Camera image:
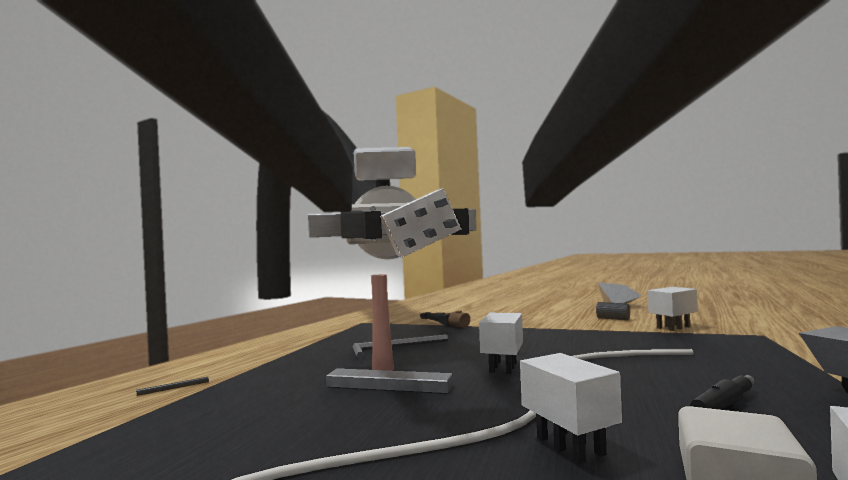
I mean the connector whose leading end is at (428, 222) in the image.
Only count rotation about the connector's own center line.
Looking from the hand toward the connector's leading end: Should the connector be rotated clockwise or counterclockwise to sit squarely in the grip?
counterclockwise
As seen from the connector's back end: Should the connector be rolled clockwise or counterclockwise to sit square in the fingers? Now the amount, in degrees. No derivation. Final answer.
counterclockwise, 23°
